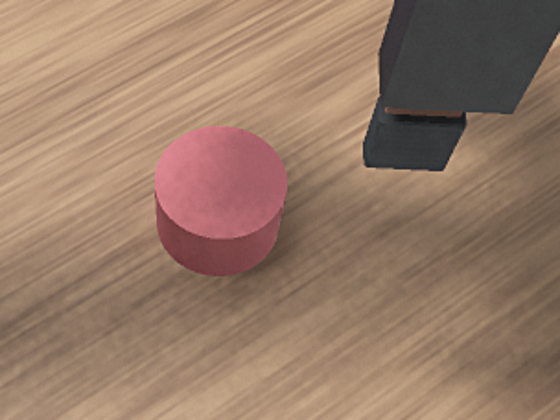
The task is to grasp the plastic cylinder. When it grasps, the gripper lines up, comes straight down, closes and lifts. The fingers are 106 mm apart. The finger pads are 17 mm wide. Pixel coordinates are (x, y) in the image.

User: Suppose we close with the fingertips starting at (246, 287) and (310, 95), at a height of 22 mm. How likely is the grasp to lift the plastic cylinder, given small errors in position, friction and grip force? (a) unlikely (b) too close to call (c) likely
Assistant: b
